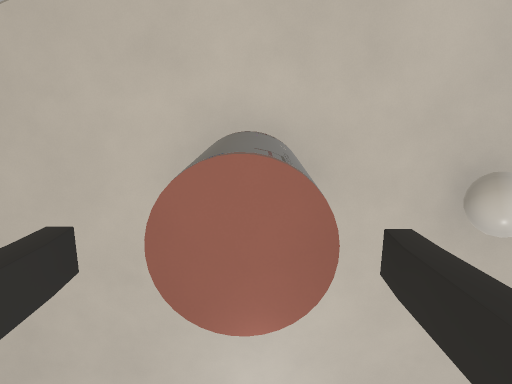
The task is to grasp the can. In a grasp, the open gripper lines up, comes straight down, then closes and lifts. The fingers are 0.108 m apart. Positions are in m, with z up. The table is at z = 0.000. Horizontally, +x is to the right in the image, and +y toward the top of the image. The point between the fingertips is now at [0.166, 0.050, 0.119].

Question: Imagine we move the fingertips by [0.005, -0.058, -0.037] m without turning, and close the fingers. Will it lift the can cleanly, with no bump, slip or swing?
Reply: No

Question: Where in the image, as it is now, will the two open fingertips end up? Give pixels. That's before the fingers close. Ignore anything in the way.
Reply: [136, 331] and [356, 333]

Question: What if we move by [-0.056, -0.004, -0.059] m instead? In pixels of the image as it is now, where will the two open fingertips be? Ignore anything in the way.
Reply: [24, 212] and [233, 214]

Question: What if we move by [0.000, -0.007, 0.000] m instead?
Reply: [78, 267] and [380, 270]
